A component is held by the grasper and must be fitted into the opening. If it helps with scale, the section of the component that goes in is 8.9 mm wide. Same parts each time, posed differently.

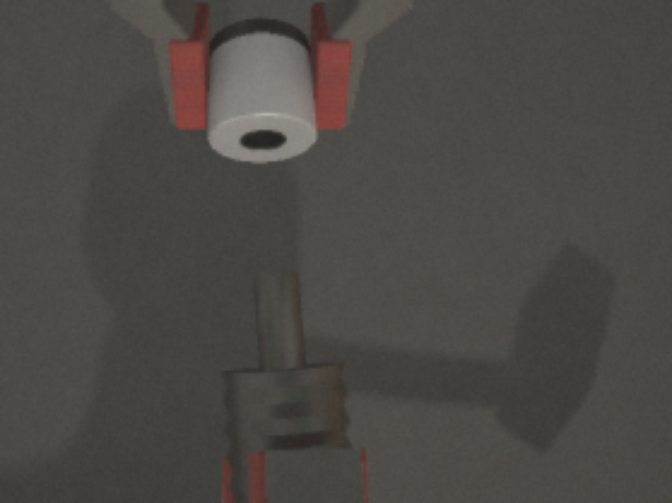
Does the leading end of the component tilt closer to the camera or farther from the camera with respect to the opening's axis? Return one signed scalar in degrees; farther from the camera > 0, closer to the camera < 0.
-7

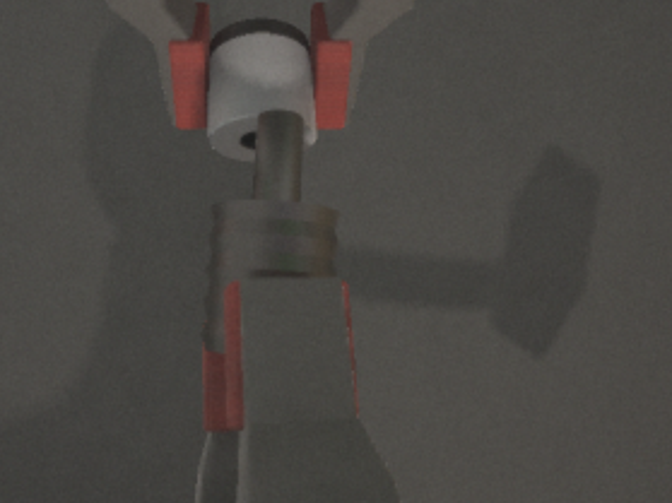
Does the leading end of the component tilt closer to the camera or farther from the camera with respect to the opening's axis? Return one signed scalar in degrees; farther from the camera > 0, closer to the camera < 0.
-9

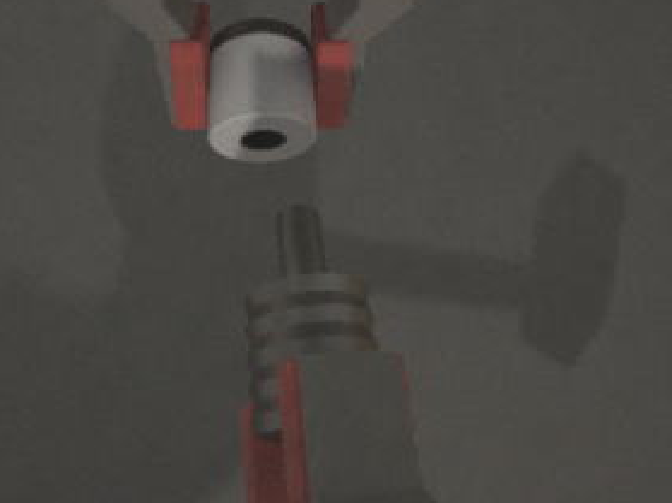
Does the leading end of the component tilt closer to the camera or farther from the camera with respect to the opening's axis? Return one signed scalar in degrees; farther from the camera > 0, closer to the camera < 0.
+11

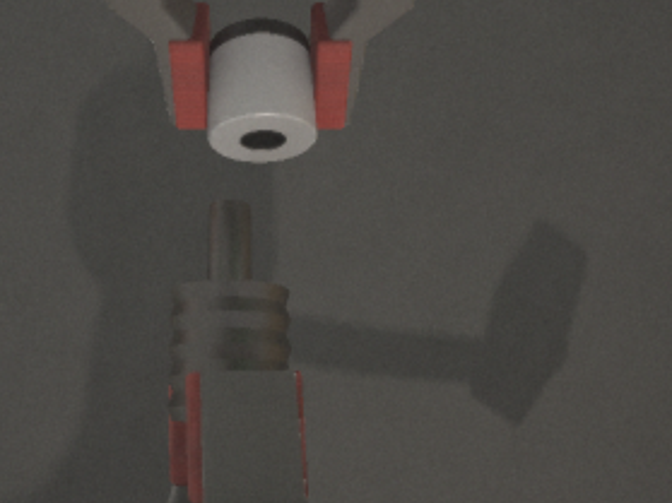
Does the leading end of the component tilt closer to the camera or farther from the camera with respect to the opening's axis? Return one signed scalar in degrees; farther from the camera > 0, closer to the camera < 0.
0

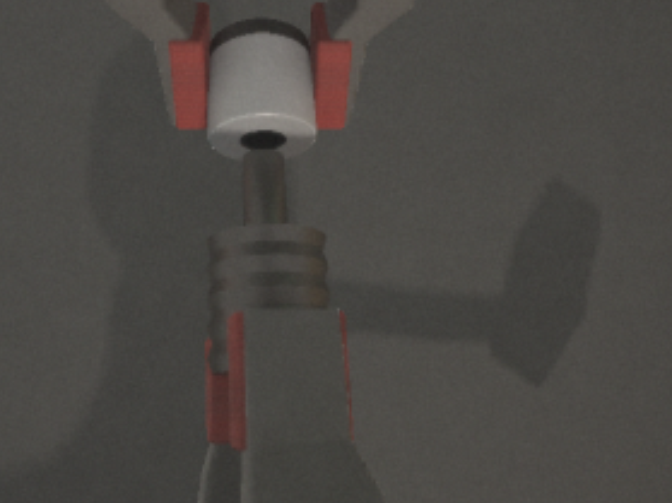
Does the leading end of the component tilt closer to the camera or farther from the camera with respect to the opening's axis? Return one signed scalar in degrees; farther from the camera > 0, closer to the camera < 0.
0
